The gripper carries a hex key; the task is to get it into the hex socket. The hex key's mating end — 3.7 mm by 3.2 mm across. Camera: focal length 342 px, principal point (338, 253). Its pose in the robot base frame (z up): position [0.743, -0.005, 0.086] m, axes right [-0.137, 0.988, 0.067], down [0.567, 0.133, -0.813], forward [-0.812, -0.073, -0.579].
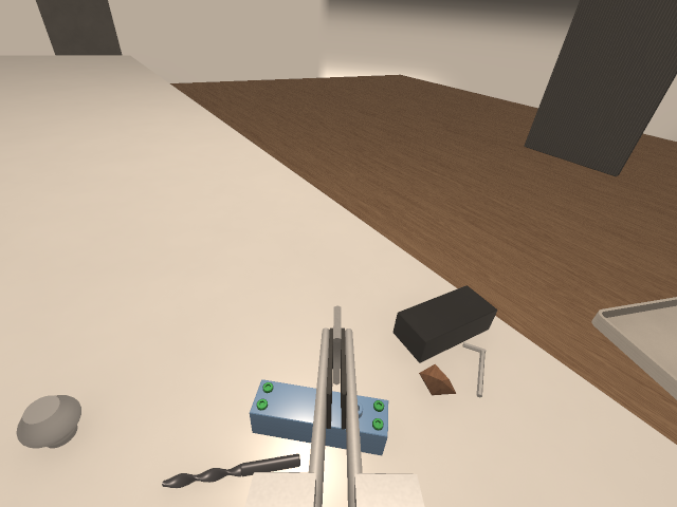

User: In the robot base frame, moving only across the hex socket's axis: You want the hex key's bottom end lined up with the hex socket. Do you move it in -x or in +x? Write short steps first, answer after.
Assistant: Move right ≈ 11.6 mm, along [0.01, 1.00, 0.00]
Move away from the camera ≈ 5.1 mm, along [-1.00, 0.01, 0.00]
x: 11.6 × 0.01 + 5.1 × -1.0 = -5.0 mm
Answer: -x
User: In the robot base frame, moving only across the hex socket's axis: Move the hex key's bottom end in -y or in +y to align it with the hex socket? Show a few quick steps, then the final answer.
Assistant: Move right ≈ 11.6 mm, along [0.01, 1.00, 0.00]
Move away from the camera ≈ 5.1 mm, along [-1.00, 0.01, 0.00]
y: 11.6 × 1.0 + 5.1 × 0.01 = 11.7 mm
Answer: +y
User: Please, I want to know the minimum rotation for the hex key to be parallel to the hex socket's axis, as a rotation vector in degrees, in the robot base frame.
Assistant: [-2, -9, 0]
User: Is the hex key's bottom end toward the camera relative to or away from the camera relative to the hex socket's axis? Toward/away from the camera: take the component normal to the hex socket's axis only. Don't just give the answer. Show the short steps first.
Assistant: Tip at (336, 381), hex socket at (356, 407)
Gap along the axis ≈ 27.6 mm
Pushed straight in, it lands at (333, 412)
Its miss has a component of 9.1 px toward the camera
Scale that way ≈ 1.78 px/mm
Offset = 9.1 / 1.78 = 5.1 mm
Answer: toward
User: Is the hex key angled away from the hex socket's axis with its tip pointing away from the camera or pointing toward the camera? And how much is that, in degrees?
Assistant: 9° away
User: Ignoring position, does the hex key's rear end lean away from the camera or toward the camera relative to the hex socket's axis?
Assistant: toward
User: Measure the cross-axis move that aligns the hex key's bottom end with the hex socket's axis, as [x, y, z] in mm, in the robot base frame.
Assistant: [-5.0, 11.6, 0.0]
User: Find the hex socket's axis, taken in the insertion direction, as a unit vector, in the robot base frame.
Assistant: [0.00, 0.00, -1.00]
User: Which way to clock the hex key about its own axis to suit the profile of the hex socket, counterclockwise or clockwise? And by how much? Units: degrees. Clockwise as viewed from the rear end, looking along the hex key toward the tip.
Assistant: Hard to tell from this view: probably between 19° clockwise and 20° counterclockwise. A closer look or another angle would help.
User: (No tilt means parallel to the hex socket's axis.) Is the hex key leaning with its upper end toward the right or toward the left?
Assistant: Its upper end is leaning toward the left.
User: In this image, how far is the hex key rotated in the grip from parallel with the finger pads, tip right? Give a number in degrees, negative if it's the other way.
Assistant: 0
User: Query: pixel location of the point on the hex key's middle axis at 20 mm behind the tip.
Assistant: (336, 360)
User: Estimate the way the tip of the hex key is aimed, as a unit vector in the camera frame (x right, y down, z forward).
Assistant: [-0.01, 0.72, 0.69]
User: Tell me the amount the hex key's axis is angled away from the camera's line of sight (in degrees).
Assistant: 25
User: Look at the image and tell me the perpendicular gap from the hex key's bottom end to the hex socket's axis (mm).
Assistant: 12.6
